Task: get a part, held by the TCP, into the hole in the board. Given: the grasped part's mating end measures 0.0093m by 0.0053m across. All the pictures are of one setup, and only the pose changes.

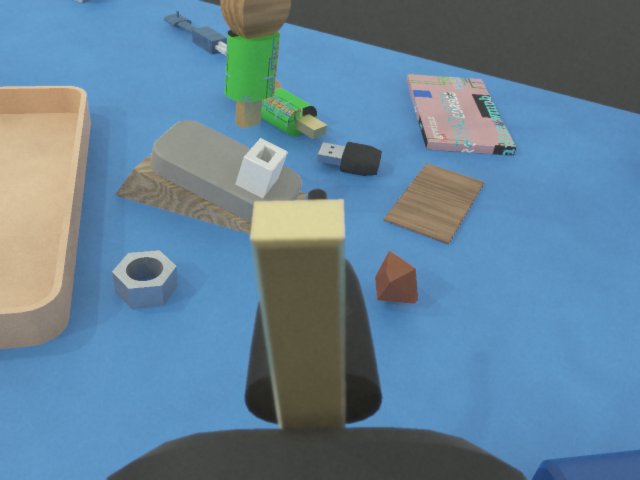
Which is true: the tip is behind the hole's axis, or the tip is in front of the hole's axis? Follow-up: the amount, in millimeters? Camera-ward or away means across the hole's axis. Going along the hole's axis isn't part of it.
Behind, 13.7 mm
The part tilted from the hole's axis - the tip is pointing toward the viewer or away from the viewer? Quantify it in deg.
Toward, 7.0°
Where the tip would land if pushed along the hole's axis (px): (246, 127)

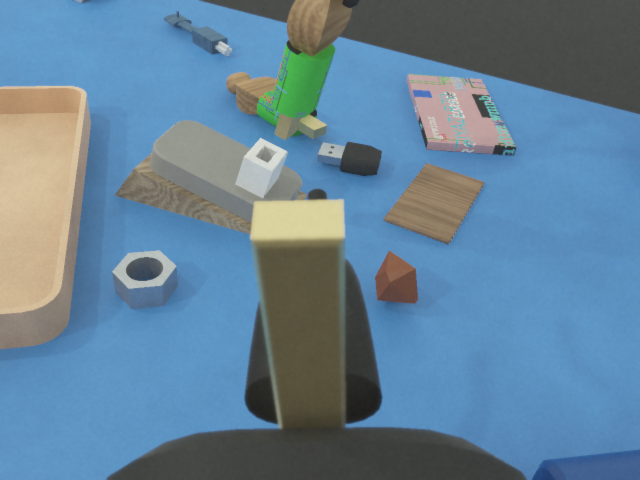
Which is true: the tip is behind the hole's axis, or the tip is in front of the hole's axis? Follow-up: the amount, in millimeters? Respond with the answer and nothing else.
Behind, 2.4 mm
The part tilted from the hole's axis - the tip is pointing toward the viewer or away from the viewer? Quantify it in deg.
Toward, 0.7°
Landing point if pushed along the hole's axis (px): (277, 154)

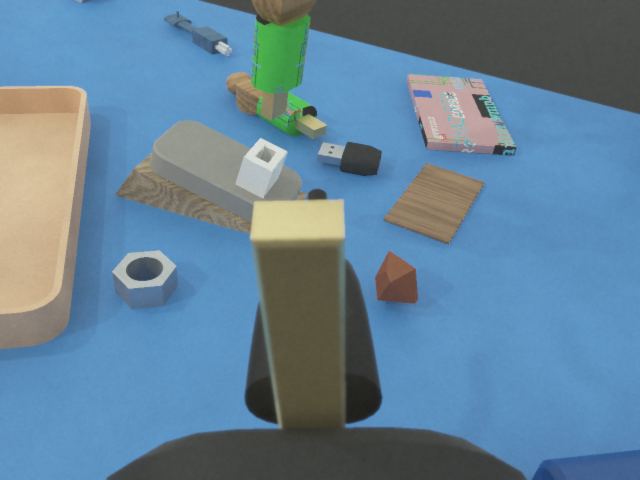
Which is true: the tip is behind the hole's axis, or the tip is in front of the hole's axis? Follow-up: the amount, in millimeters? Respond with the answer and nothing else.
Behind, 1.2 mm
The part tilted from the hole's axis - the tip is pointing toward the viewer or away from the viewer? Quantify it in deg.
Toward, 2.0°
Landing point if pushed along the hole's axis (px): (261, 150)

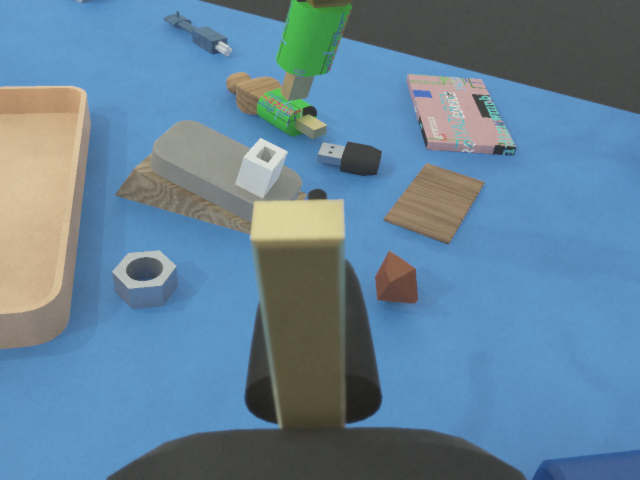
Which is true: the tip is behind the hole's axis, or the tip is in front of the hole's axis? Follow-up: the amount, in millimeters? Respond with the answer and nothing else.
In front, 1.0 mm
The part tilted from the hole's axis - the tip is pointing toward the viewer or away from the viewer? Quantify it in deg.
Away, 1.7°
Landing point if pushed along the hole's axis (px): (272, 157)
